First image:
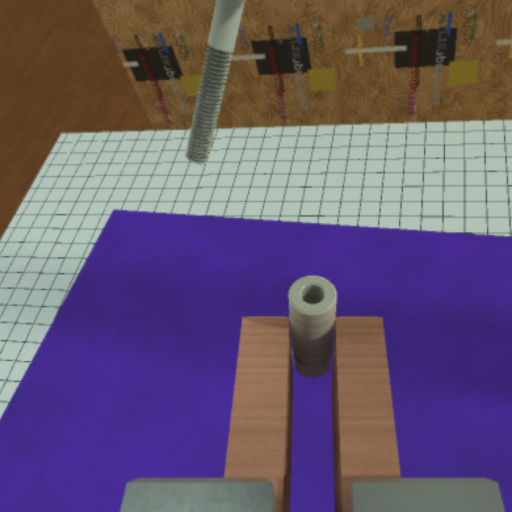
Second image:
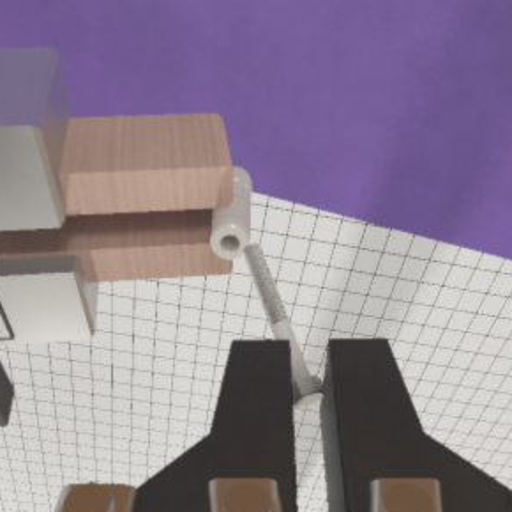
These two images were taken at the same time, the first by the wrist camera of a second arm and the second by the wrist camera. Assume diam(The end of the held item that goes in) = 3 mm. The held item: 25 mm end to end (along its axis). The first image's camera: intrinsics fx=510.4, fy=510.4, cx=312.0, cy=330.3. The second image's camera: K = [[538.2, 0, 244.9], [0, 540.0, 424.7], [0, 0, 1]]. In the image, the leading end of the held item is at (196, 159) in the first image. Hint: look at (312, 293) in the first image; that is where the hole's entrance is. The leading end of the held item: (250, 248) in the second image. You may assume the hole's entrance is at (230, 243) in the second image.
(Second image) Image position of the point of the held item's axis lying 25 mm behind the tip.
(307, 397)
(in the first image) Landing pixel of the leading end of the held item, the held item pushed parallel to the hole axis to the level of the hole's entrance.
(223, 273)
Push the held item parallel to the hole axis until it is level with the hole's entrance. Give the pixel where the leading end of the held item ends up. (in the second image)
(252, 169)
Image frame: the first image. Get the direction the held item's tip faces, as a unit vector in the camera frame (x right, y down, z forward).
[-0.33, 0.75, 0.58]
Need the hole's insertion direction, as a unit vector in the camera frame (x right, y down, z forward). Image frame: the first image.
[0.00, 0.52, 0.85]
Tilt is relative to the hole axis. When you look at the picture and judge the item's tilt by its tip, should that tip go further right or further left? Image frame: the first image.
The tip should go further right.
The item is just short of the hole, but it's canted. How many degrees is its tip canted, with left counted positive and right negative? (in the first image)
+22°
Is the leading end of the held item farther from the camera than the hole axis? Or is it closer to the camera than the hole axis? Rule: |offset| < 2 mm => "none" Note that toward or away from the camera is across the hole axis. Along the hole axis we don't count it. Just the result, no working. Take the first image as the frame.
Farther
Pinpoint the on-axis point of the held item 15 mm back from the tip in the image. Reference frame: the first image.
(223, 33)
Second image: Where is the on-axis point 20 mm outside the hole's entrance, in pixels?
(226, 309)
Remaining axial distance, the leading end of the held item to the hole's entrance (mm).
23.7 mm
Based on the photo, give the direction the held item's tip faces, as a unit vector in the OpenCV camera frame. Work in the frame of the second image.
[-0.31, -0.91, 0.28]
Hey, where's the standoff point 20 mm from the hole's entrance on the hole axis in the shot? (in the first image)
(313, 203)
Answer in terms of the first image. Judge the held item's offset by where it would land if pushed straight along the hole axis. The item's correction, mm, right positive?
14.3 mm
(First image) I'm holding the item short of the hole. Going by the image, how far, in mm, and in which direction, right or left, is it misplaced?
14.3 mm, left
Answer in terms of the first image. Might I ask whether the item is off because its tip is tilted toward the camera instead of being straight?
Yes
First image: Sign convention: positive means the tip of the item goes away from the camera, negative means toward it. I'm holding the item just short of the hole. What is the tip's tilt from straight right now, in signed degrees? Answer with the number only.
-18
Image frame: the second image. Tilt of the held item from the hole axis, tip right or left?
Left
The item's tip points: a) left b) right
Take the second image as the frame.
a
